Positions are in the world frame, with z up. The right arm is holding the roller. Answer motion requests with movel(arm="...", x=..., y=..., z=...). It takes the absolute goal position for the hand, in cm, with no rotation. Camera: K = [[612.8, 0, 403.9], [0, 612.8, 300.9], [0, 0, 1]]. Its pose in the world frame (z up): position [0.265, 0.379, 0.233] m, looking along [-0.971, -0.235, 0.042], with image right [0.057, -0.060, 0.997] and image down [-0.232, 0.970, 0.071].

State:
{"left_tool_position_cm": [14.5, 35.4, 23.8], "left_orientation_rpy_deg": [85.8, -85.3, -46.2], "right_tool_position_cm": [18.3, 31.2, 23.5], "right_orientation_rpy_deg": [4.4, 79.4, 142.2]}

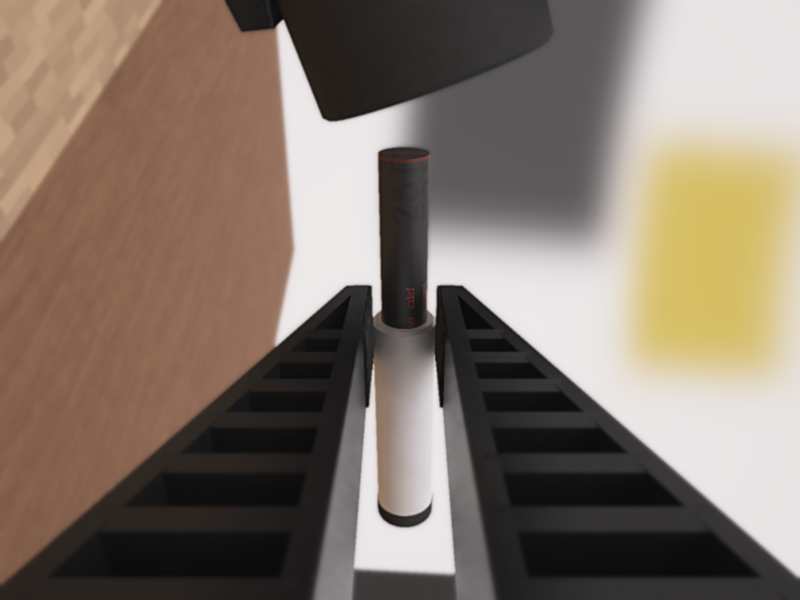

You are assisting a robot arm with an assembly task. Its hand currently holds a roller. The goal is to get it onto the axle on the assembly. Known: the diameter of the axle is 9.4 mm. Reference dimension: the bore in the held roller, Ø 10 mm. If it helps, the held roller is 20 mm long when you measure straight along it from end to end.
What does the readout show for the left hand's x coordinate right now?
14.5 cm
